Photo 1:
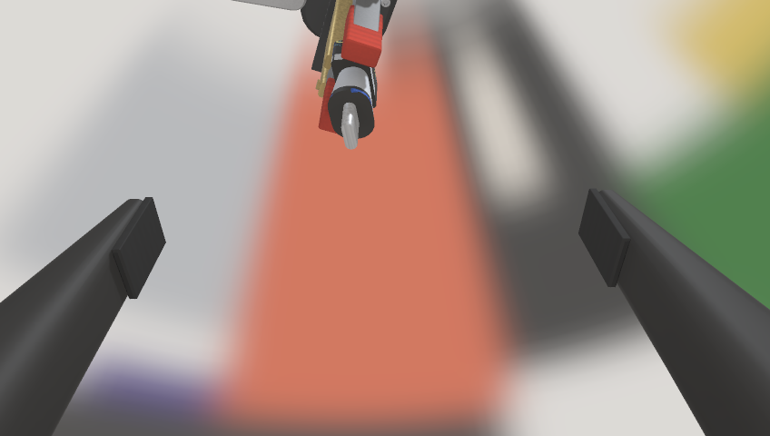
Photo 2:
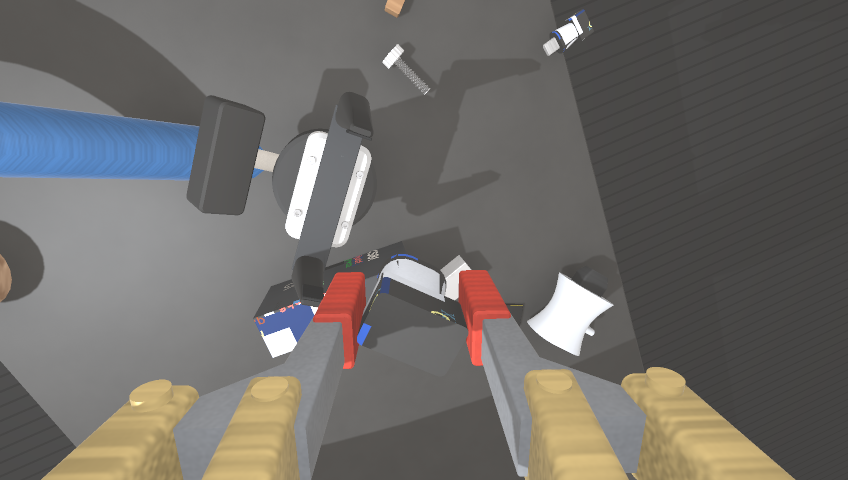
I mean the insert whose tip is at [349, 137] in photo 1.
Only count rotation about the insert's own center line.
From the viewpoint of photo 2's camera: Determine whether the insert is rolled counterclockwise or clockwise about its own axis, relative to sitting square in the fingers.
Clockwise
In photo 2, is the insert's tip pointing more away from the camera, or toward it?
Away
